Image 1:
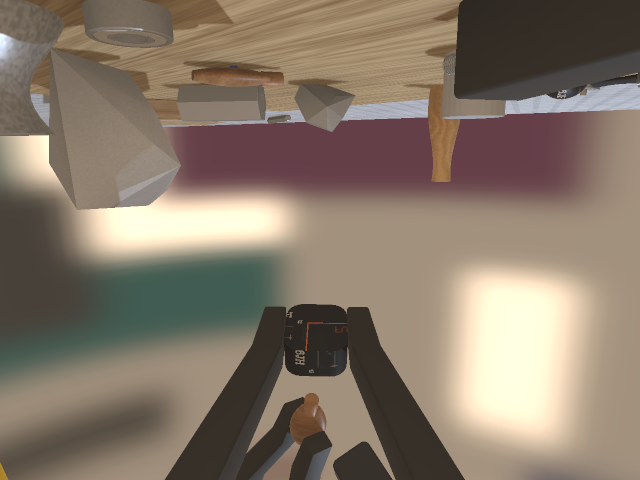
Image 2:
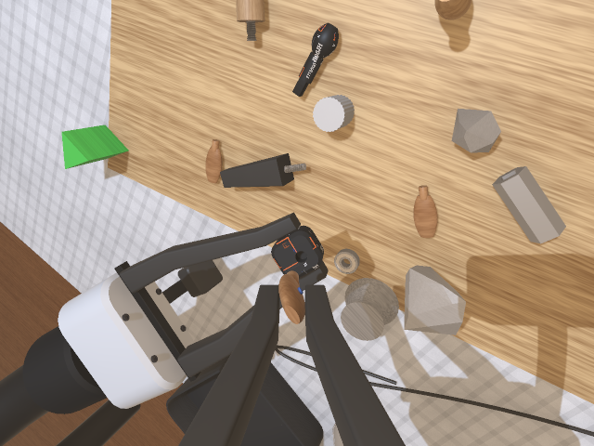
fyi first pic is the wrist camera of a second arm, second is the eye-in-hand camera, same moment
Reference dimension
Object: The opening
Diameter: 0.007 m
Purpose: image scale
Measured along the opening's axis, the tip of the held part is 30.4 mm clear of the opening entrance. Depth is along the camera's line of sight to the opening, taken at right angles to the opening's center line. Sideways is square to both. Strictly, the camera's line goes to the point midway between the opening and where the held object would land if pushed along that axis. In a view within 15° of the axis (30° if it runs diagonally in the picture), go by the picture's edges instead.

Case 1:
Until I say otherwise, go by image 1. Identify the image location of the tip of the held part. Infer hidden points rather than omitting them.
(311, 399)
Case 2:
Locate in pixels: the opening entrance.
(312, 350)
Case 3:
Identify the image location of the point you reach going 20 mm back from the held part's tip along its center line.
(308, 421)
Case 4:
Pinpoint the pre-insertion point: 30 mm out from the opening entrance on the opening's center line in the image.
(312, 396)
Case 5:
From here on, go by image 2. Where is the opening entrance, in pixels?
(301, 257)
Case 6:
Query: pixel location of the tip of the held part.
(292, 276)
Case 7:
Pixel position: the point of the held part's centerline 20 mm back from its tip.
(292, 292)
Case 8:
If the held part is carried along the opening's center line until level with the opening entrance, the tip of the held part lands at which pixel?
(299, 258)
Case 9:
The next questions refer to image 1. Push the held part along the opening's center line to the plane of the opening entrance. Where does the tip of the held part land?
(311, 352)
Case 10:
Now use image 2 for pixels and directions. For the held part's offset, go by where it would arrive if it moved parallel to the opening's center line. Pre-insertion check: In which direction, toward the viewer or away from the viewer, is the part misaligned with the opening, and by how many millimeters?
Away from the viewer, 1 mm
